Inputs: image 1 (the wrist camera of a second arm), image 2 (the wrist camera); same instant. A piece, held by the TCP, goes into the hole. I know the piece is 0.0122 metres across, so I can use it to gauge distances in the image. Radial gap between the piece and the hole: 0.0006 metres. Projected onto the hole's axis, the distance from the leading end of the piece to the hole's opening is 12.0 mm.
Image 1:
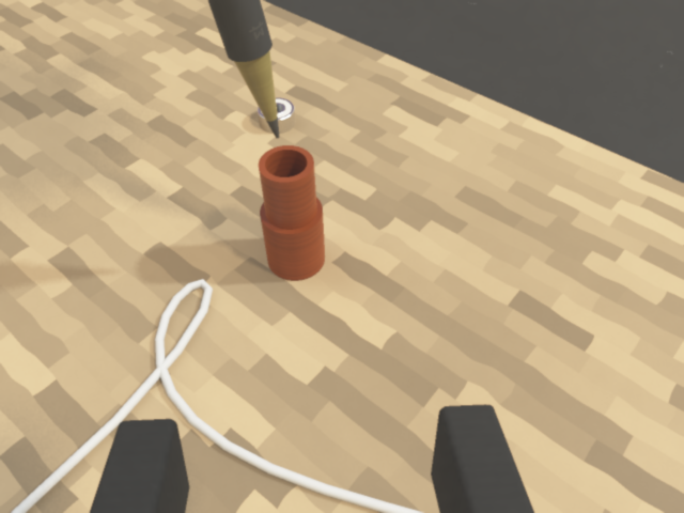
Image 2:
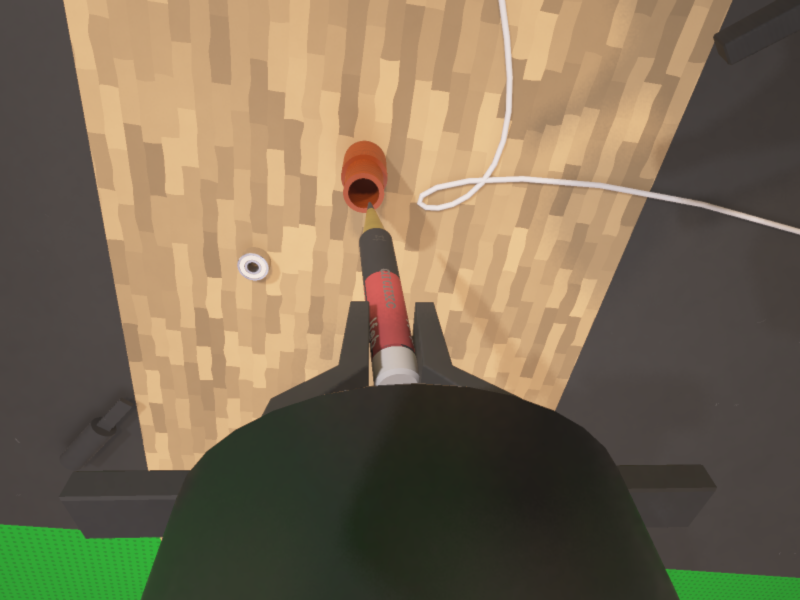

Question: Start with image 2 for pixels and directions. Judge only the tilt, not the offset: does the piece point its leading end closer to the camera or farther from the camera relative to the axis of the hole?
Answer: Closer
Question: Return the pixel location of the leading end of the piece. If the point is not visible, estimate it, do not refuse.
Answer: (369, 203)
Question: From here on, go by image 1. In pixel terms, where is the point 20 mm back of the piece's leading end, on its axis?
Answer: (259, 78)
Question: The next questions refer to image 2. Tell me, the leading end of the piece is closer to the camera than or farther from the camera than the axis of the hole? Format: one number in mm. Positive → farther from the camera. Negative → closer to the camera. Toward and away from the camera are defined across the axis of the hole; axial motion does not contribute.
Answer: -0.2
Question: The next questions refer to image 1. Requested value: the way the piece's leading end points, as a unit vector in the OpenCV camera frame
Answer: [0.17, 0.64, 0.75]
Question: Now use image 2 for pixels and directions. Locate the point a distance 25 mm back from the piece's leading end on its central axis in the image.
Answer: (374, 236)
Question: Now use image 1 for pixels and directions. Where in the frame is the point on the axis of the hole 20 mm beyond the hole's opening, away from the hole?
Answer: (280, 110)
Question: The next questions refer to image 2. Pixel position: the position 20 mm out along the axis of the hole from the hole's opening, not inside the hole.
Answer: (363, 210)
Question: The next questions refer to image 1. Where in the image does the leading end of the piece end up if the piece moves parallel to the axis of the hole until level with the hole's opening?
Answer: (281, 167)
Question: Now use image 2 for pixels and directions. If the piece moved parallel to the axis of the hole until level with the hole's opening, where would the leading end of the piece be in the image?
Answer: (369, 193)
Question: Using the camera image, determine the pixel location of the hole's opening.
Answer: (363, 193)
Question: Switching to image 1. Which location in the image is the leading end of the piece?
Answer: (277, 137)
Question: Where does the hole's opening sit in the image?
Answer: (286, 163)
